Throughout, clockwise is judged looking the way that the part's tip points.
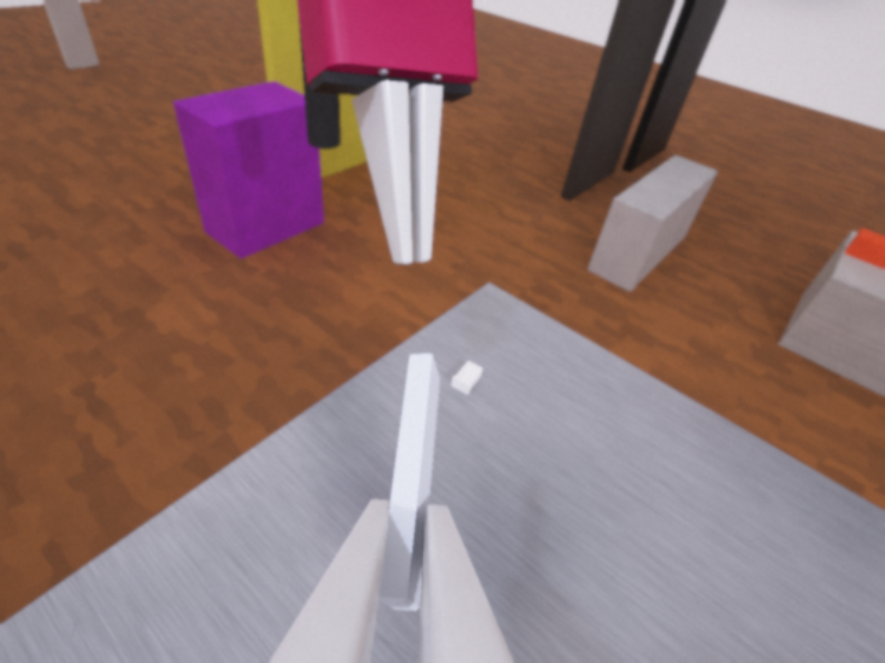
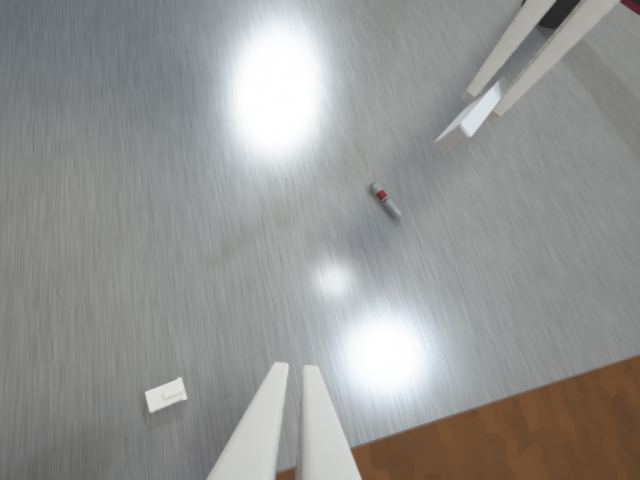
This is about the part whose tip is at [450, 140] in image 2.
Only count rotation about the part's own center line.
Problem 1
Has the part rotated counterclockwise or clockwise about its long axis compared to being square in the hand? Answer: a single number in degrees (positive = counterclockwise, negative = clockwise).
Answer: 15

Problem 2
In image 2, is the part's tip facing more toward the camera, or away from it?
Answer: Toward

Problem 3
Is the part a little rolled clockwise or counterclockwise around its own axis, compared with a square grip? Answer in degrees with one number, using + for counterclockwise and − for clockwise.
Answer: 15
